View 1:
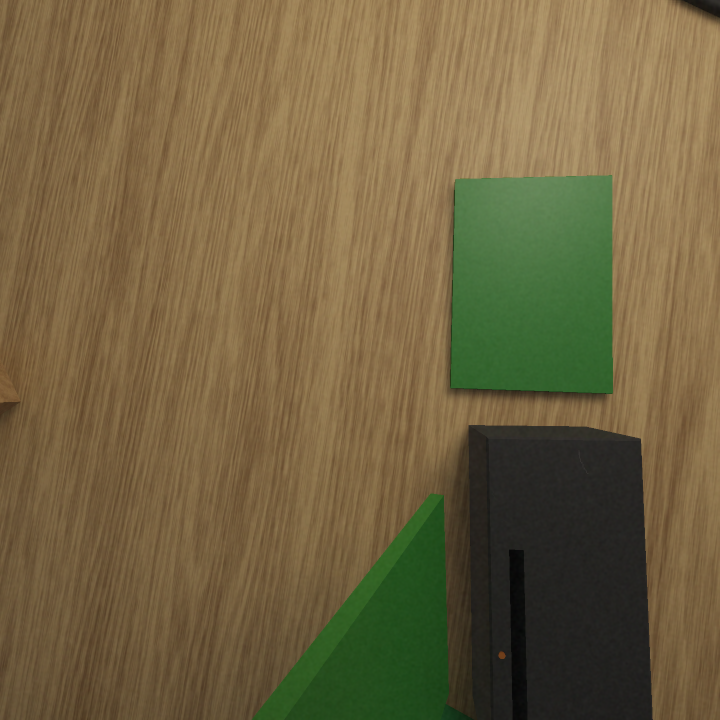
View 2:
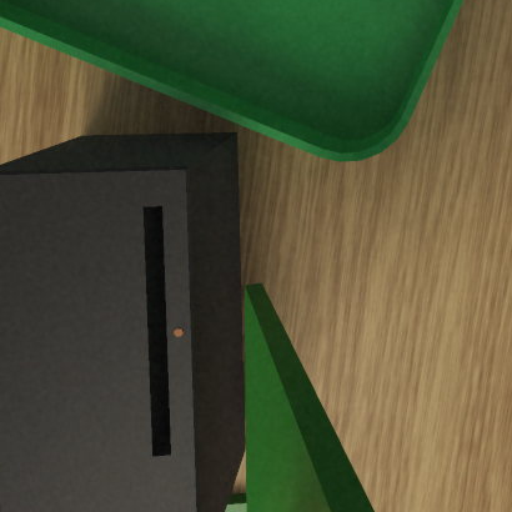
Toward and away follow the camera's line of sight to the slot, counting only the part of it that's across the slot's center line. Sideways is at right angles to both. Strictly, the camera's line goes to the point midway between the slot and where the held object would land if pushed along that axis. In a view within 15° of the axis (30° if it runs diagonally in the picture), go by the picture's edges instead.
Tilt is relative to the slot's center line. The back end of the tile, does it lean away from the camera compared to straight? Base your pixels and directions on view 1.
Yes
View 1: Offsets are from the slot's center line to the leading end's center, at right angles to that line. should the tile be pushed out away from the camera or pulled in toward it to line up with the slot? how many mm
pushed out away from the camera, 24.9 mm
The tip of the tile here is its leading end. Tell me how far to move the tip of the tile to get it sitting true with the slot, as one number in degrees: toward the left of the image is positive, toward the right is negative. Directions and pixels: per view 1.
22°
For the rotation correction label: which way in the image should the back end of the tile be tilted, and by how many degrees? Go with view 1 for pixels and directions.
Right, 22°
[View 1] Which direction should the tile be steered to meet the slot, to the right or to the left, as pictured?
It should be steered to the right.
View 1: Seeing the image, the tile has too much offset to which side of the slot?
The left
